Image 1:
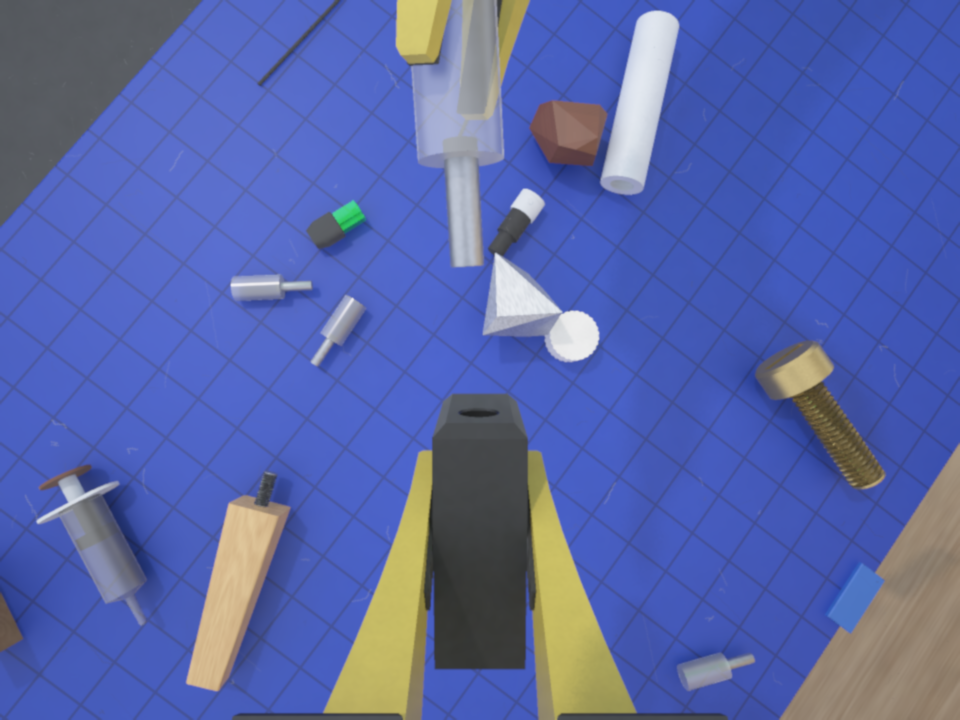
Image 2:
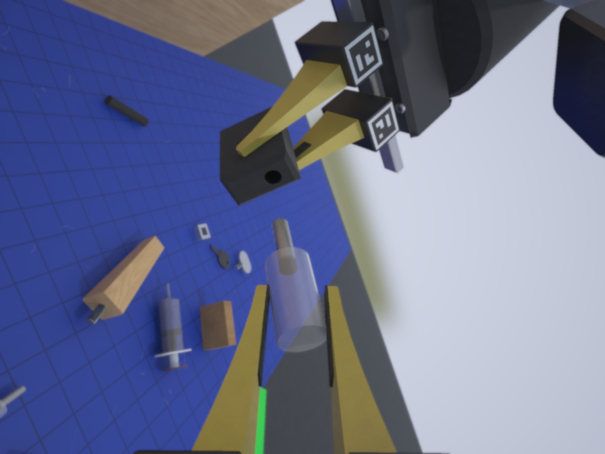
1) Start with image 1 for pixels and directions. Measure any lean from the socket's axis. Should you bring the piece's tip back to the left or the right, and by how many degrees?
The left, 3.3°
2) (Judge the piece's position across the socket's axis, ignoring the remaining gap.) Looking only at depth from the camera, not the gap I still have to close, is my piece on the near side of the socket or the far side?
It's on the far side.
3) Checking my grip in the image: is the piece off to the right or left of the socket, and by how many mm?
Left, 1.8 mm
